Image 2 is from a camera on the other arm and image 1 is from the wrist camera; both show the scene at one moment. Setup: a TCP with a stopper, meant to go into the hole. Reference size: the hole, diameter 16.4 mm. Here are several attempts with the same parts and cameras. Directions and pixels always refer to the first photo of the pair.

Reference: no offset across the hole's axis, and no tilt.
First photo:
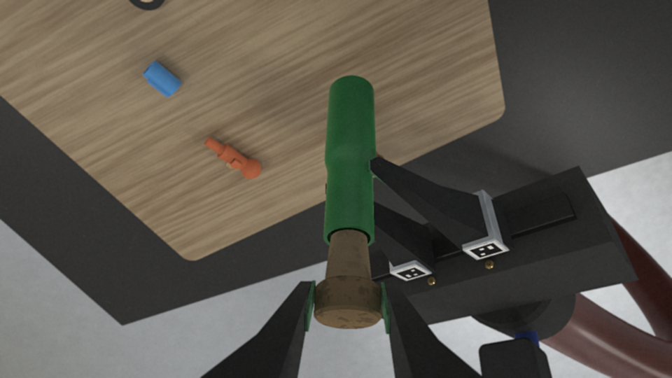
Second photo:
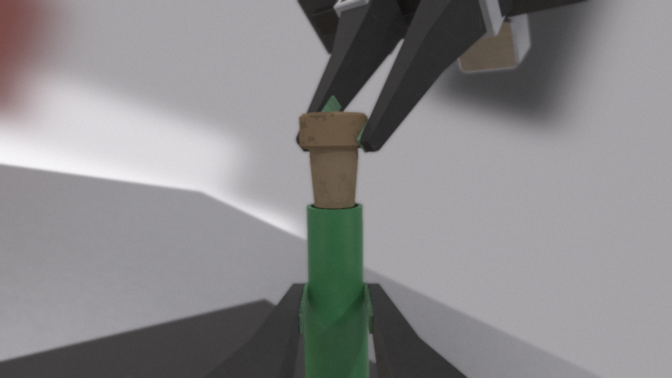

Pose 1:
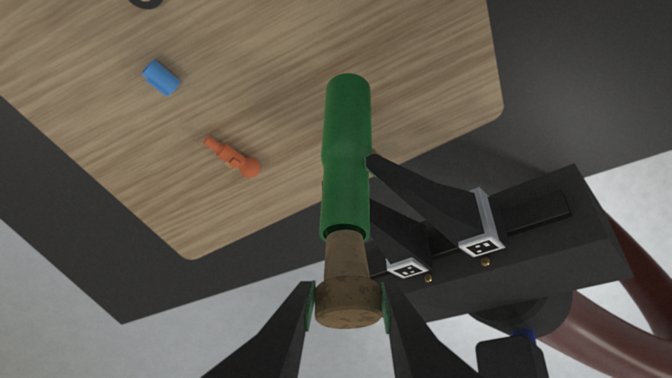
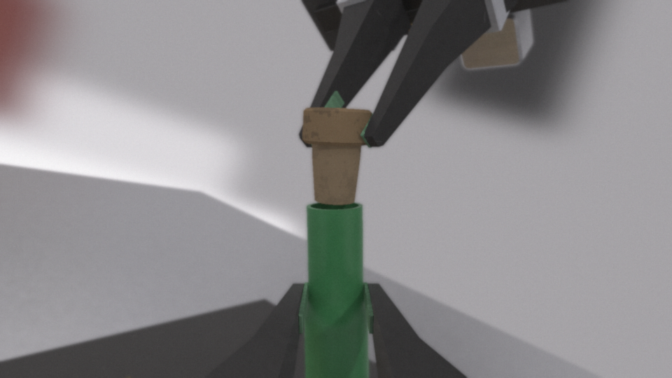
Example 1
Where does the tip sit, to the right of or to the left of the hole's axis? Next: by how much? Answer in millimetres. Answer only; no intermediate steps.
right, 0.1 mm
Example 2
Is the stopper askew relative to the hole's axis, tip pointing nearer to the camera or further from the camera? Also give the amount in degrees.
0°
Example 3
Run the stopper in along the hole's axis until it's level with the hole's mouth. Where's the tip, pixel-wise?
[344, 234]
